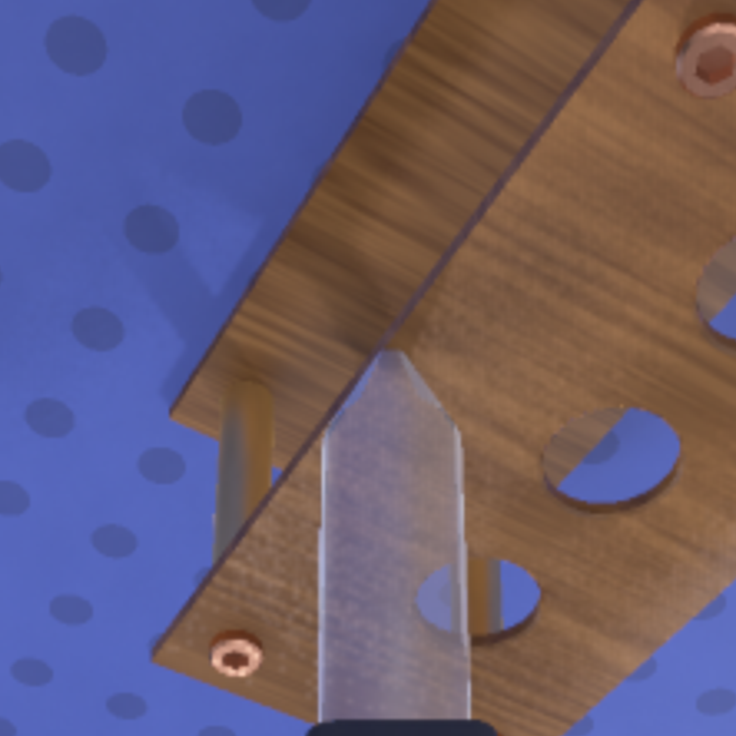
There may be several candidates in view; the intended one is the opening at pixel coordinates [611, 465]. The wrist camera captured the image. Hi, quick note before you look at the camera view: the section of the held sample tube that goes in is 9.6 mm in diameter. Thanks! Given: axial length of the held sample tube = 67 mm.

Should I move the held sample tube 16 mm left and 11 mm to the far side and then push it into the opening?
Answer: No. That move goes the wrong way. Move the held sample tube 16 mm right and 11 mm to the far side. Then push it straight in.
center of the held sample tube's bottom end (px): (390, 362)
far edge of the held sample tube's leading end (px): (392, 376)
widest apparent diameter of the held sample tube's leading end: 34 px
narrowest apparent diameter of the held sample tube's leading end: 28 px
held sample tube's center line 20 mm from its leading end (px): (393, 574)
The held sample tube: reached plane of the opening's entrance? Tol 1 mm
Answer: yes
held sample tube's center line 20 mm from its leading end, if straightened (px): (392, 574)
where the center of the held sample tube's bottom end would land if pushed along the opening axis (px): (390, 361)
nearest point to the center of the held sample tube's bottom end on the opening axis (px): (611, 466)
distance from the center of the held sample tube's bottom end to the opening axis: 19 mm
